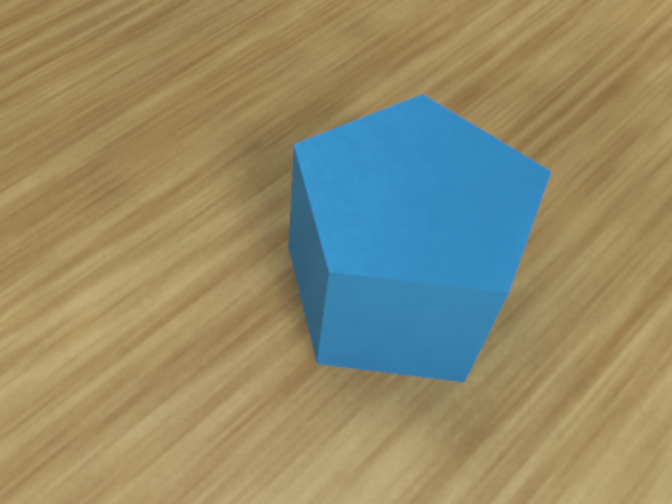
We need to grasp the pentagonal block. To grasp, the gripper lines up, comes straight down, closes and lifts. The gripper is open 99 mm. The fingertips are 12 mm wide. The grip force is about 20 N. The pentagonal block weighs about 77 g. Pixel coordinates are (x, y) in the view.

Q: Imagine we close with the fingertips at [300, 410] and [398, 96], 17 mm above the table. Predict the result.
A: It's held firmly, and lifts cleanly.
